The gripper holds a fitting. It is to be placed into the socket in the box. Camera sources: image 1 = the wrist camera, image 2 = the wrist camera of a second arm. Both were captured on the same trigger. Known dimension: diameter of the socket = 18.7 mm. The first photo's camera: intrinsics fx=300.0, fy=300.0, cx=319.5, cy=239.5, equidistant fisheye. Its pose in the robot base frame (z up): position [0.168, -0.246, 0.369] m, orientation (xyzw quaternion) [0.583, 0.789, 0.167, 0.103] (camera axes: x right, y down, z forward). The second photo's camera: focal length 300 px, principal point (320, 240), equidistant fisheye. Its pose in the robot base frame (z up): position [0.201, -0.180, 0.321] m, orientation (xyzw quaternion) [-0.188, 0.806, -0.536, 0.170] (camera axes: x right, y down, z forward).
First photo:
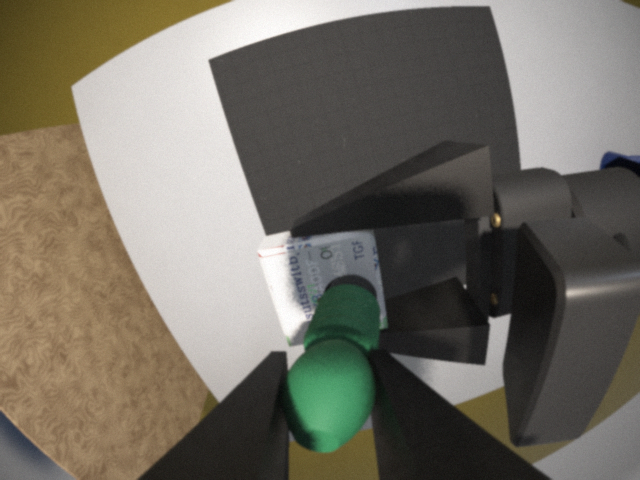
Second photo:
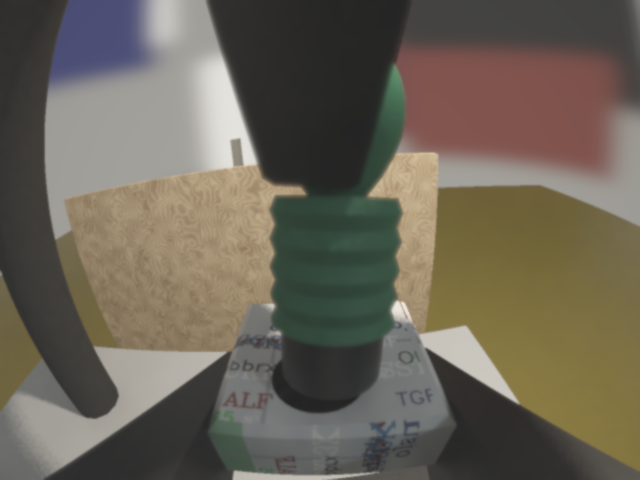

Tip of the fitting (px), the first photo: (352, 295)
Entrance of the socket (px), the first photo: (347, 297)
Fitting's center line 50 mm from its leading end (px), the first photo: (326, 403)
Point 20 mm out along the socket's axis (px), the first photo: (353, 328)
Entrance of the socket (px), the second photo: (318, 376)
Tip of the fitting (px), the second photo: (330, 371)
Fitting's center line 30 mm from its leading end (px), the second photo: (336, 207)
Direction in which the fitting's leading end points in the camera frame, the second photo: [-0.02, 0.99, 0.15]
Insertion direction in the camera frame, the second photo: [0.01, 0.93, 0.36]
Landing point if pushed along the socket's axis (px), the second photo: (330, 382)
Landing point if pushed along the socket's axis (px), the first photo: (351, 291)
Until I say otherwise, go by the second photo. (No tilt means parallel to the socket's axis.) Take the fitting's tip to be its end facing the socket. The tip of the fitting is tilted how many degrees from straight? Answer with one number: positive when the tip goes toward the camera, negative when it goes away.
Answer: +12.5°
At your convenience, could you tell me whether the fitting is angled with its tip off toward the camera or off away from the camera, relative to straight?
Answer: Toward
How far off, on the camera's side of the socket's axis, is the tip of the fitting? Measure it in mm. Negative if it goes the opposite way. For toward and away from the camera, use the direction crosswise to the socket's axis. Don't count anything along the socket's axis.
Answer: +2
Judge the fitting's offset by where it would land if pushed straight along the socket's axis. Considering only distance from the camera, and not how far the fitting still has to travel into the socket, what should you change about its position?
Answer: Move it farther from the camera
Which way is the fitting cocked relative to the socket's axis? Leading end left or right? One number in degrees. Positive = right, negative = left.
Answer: -1.5
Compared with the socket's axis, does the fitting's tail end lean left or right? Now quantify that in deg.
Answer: Right, 1.5°
